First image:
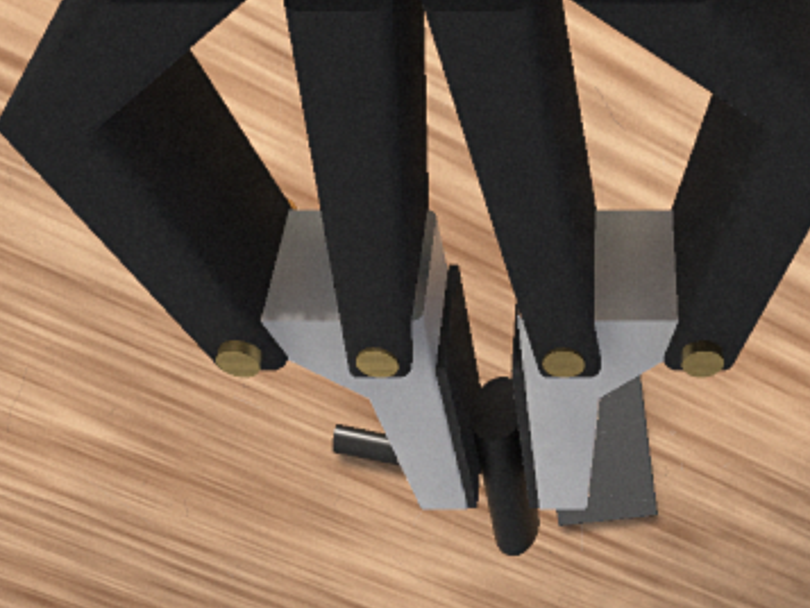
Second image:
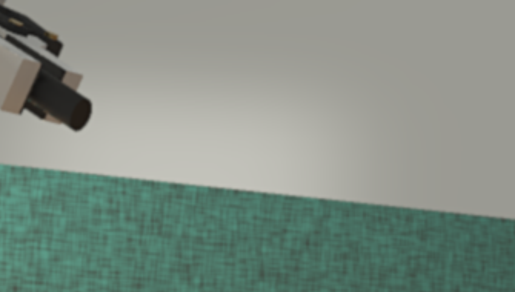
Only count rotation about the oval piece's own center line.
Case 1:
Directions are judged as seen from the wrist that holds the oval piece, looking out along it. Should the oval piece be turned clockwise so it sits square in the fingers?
no
